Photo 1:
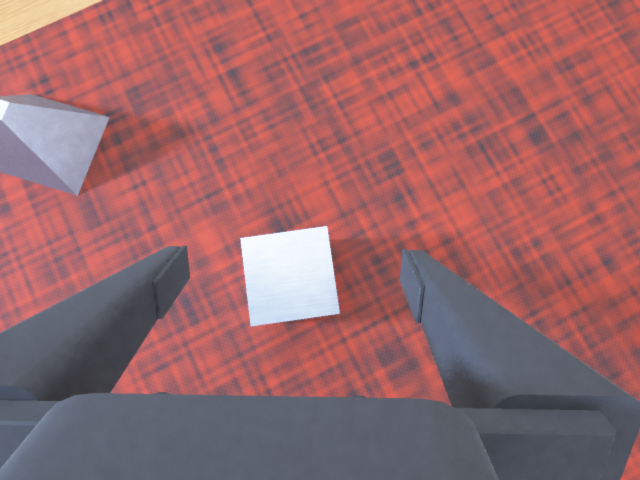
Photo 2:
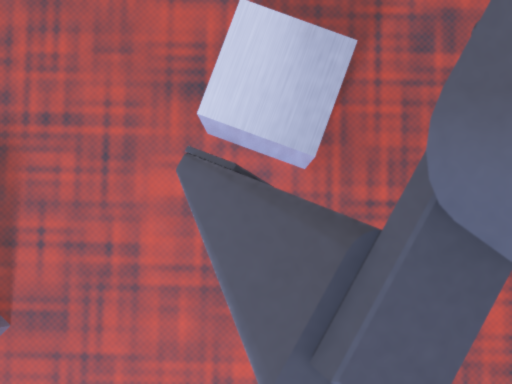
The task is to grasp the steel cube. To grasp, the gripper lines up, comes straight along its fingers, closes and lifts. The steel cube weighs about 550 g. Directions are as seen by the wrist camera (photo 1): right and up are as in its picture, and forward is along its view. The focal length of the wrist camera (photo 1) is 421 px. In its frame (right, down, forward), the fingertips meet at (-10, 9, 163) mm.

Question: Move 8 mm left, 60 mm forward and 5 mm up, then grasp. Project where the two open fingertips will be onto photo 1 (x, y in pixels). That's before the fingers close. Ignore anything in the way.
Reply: (208, 246) and (363, 248)

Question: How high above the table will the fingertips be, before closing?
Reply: 17 mm

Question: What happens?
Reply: It's held firmly, and lifts cleanly.

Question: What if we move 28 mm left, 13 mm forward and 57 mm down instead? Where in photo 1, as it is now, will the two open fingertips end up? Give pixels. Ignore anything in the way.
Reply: (131, 395) and (327, 398)

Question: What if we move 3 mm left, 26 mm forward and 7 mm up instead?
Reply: (201, 241) and (383, 244)
